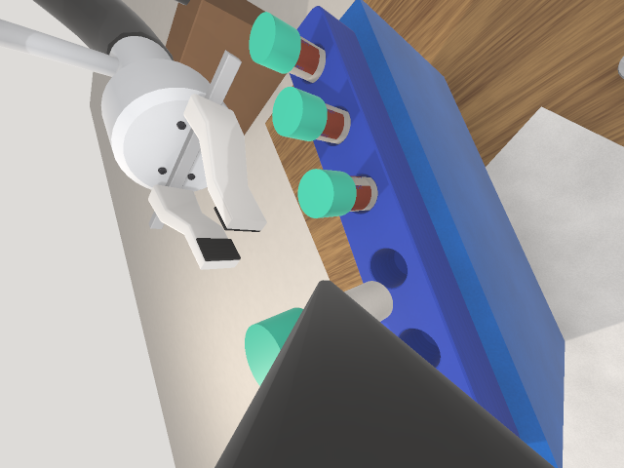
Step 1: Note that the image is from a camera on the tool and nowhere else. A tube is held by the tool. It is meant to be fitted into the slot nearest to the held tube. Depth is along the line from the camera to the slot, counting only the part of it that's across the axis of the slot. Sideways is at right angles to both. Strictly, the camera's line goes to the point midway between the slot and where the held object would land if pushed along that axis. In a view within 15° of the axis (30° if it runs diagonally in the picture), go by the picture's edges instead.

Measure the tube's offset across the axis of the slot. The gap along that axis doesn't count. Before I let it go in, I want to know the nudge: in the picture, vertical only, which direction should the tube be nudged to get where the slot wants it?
Up
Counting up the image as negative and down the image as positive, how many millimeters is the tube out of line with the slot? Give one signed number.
+8.4 mm
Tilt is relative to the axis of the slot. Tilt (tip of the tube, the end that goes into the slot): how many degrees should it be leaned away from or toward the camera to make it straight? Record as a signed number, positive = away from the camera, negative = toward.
1.5°
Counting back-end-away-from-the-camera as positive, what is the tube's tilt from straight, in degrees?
1.5 degrees
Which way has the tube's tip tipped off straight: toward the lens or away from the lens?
Toward the lens, by 1.5°.
